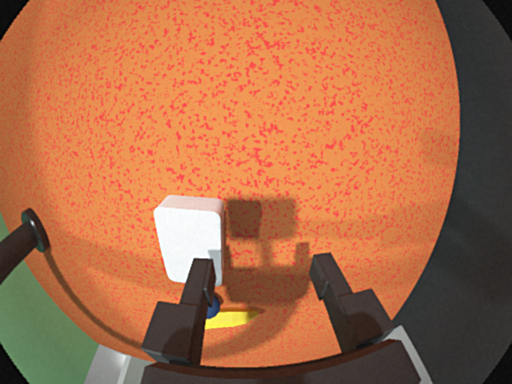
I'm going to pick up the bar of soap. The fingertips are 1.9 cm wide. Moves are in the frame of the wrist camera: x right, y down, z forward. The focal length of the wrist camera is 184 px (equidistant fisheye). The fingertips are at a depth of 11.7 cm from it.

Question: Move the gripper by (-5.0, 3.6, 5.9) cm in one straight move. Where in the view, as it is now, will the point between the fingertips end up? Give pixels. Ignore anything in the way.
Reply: (213, 275)

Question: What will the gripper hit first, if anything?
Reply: The bar of soap

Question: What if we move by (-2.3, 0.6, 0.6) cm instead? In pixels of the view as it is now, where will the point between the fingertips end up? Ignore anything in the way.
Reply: (230, 270)

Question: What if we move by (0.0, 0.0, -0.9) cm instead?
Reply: (264, 273)
